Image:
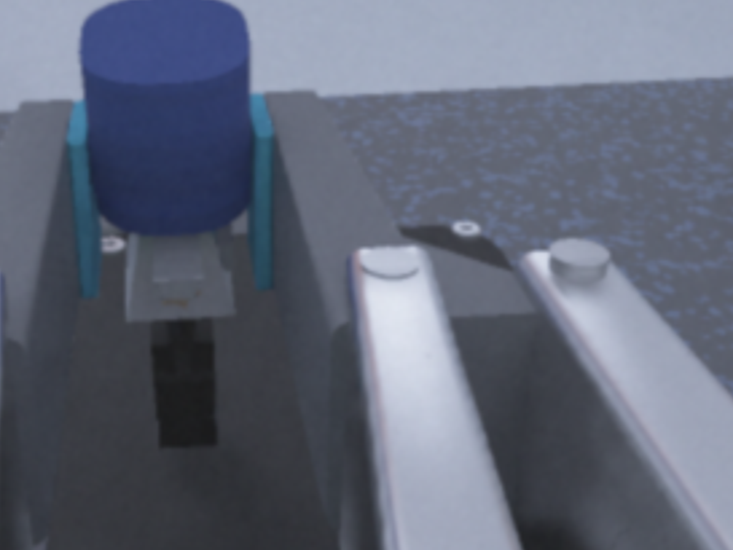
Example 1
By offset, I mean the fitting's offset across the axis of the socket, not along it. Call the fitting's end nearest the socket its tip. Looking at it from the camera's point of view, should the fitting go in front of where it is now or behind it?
behind

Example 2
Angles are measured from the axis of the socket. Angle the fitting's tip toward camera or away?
toward

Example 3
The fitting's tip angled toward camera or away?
away
